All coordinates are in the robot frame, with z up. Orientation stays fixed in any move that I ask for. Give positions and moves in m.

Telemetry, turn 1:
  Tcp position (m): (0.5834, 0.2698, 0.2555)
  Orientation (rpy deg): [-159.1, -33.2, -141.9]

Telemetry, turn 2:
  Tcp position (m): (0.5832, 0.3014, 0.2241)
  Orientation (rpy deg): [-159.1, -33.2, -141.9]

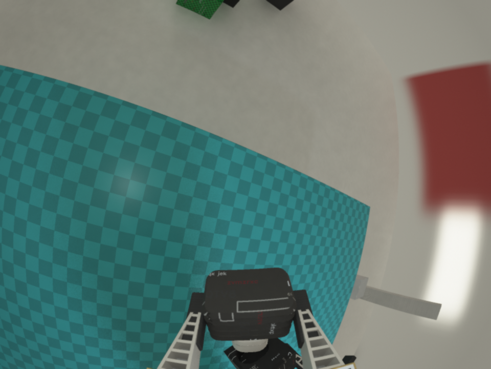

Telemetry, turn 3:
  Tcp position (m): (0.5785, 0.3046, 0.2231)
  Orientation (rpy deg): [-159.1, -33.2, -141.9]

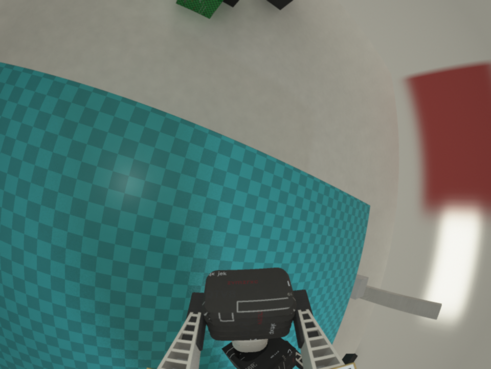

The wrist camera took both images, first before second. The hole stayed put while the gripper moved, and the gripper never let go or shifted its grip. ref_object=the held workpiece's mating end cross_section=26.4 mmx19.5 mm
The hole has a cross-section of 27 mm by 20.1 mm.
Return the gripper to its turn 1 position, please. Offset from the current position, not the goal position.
(0.0049, -0.0348, 0.0324)

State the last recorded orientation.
[-159.1, -33.2, -141.9]
